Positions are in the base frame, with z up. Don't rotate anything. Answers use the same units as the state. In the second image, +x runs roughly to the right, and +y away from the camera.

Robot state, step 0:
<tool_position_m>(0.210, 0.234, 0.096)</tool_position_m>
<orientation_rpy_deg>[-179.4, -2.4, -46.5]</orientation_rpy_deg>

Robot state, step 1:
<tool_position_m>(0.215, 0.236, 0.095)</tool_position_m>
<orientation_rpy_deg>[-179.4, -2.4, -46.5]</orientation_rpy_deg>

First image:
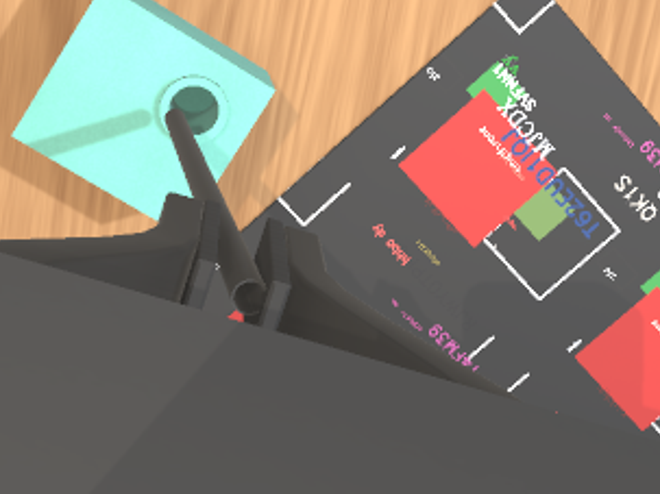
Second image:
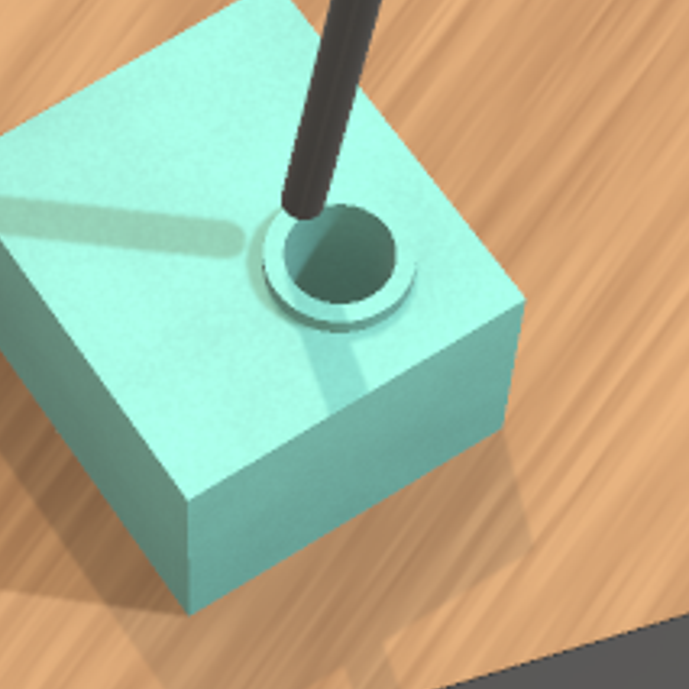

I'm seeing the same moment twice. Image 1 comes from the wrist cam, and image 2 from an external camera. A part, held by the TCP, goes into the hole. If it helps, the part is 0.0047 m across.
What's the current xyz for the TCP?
(0.215, 0.236, 0.095)
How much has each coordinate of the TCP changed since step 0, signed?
(0.005, 0.002, -0.001)
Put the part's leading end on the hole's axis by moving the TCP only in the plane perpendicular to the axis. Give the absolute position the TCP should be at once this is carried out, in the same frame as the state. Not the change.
(0.219, 0.234, 0.095)
